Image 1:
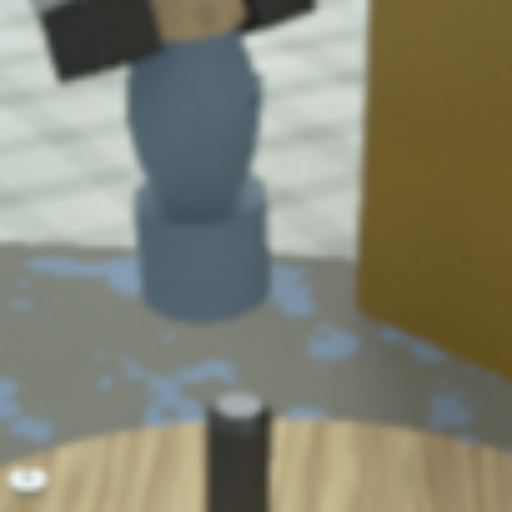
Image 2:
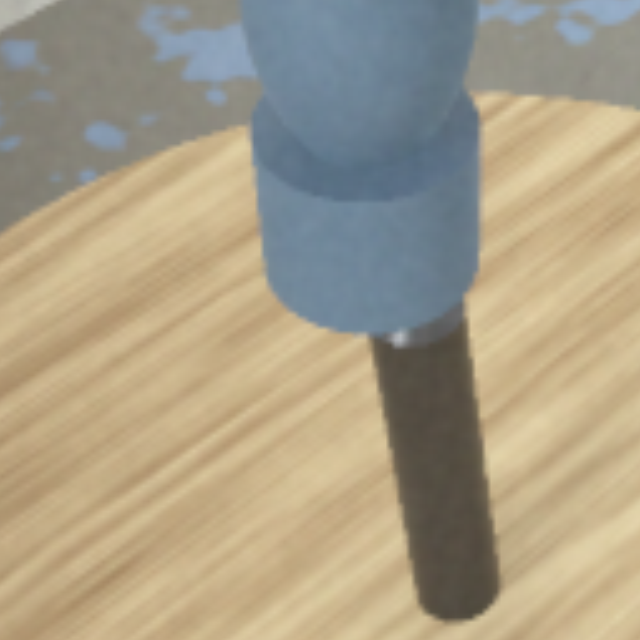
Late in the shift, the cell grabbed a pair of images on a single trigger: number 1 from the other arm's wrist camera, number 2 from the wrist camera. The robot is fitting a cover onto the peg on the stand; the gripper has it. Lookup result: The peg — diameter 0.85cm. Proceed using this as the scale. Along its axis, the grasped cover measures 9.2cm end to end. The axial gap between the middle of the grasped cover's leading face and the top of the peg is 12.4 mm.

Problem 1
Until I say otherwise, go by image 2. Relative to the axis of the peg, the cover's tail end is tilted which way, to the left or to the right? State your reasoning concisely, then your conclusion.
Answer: Bottom at (372, 259)
20 mm back along its center line: (362, 54)
If it were straight, that would be at (337, 53)
The difference has a component of 25.0 px to the right
At about 14.58 px/mm, that's 25.0 / 14.58 = 1.7 mm
Its tail end leans asin(1.7 / 20) = 5° that way, so its bottom points to the left
Answer: Right

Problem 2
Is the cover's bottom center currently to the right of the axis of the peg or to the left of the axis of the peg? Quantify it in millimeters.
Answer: Left, 2.7 mm

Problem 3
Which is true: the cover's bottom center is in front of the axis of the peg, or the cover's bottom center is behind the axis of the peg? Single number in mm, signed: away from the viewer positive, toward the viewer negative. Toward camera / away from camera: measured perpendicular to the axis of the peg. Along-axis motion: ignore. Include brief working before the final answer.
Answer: Image 2: bottom at (372, 259), peg at (413, 297)
Image 1: bottom at (206, 289), peg at (239, 405)
Let g be the gap along the axis, d the offset away from image 2's camera, and s the offset to the right in image 2
s ≈ -2.7 mm
In image 2 it looks 3.3 mm out along the axis: 0.71 g + 0.71 d + 0.01 s = 3.3
In image 1 it looks 14.2 mm out along the axis: 0.86 g - 0.33 d - 0.4 s = 14.2
Solving: g = 12.3 mm, d = -7.6 mm
Answer: -7.6
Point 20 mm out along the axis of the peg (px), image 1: (241, 261)
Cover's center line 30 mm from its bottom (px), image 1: (190, 70)
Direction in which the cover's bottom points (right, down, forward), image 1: [0.11, 0.89, 0.45]
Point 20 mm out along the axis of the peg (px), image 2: (385, 115)
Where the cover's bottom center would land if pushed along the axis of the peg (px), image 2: (391, 368)
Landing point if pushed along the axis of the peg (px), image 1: (205, 375)

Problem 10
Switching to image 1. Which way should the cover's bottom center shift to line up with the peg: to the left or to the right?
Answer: Right

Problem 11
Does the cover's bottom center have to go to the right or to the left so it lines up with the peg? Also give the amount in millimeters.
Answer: Right, 4.2 mm

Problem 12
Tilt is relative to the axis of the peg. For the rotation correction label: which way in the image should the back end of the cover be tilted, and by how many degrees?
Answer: Right, 4°

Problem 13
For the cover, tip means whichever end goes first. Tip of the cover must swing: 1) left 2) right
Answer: 1
